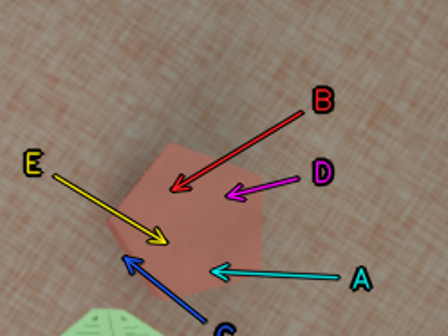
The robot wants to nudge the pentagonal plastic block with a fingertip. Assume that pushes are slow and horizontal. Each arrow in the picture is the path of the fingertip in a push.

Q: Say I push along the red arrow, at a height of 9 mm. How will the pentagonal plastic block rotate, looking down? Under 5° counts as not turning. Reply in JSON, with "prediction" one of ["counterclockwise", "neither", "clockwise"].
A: {"prediction": "counterclockwise"}
